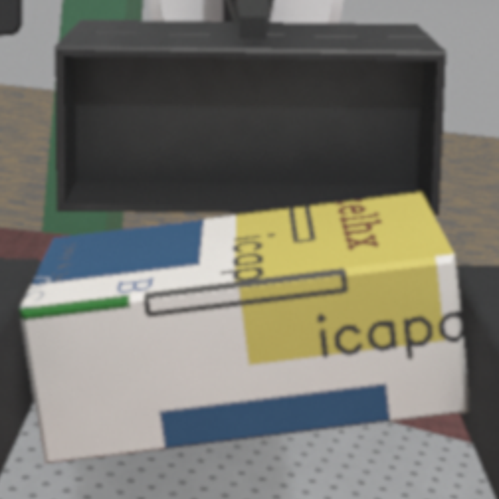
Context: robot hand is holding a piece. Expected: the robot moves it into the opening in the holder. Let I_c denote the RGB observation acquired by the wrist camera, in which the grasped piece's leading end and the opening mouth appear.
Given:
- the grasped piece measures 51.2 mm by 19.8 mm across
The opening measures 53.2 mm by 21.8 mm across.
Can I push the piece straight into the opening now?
No. Roll the piece 8° clockwise, as seen from its rear end. Move the piece 1.0 mm right and 19.7 mm to the near side. Then guide it straight in.
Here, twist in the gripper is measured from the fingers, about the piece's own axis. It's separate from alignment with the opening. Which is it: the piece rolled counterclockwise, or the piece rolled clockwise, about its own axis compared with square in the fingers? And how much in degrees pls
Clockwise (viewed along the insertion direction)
counterclockwise, 8°
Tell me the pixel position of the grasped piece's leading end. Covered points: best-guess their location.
(246, 281)
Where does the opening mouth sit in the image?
(249, 132)
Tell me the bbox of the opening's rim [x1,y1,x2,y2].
[63, 55, 437, 207]
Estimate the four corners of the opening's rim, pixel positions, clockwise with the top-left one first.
(63, 55), (437, 60), (431, 207), (64, 204)
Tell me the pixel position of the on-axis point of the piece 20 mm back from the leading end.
(247, 352)
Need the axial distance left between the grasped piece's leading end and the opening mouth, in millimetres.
5.9 mm
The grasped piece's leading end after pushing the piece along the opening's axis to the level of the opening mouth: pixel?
(245, 263)
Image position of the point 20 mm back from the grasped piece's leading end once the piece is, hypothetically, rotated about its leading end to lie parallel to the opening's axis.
(247, 352)
